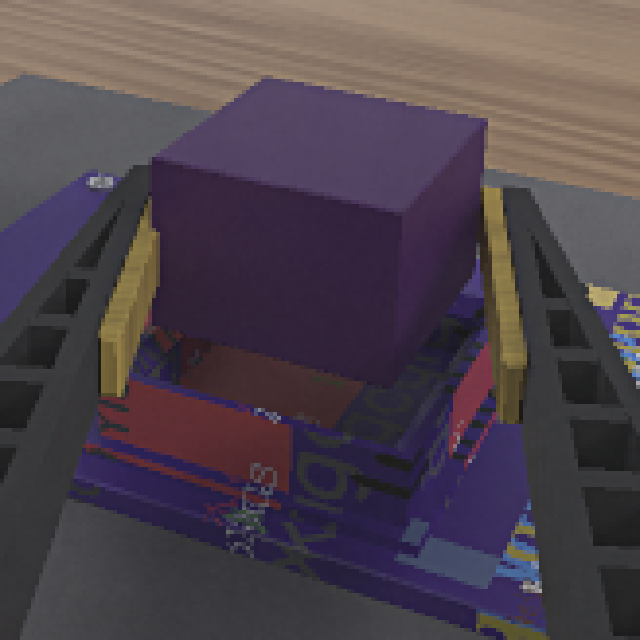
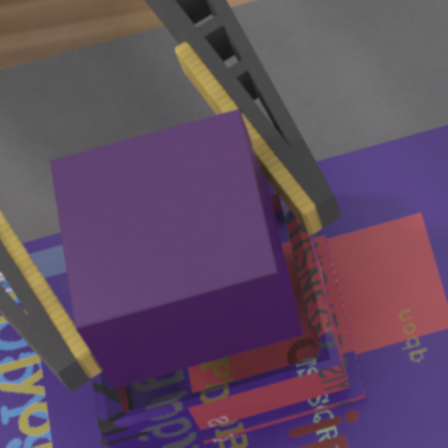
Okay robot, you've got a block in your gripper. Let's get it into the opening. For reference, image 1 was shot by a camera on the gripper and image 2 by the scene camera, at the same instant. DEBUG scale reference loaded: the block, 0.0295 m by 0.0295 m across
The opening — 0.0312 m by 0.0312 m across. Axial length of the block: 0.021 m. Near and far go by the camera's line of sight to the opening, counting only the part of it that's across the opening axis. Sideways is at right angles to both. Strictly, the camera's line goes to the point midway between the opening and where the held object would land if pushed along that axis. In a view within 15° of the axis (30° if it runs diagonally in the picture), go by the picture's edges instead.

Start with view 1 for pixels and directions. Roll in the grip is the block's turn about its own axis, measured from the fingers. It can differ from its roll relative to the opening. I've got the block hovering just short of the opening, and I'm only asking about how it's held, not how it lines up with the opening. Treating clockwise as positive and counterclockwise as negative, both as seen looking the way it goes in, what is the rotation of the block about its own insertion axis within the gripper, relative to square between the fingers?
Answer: 20°
